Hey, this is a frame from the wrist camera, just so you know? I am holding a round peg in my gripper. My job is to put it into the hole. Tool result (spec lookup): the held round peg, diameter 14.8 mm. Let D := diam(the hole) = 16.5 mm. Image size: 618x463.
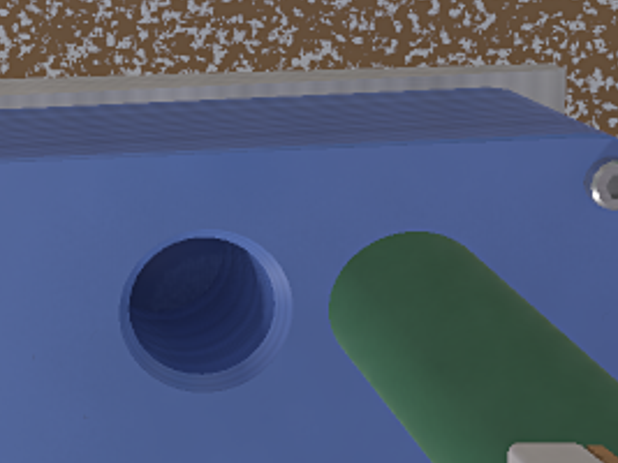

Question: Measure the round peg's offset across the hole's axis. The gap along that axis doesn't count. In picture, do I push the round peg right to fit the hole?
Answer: No
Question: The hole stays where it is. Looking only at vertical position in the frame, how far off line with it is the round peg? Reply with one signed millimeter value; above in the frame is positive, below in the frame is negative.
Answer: +11.5 mm
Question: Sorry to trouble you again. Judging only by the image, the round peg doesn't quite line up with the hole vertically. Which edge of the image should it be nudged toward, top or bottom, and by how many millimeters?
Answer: Bottom, 11.5 mm
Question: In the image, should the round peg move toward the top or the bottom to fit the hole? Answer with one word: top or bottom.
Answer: bottom
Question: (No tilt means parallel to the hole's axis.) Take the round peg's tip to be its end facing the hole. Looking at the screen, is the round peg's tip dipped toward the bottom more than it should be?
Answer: No
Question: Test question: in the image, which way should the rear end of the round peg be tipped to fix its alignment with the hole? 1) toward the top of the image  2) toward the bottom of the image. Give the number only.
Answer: 1
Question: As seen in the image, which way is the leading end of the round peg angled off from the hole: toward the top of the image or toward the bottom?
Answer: top
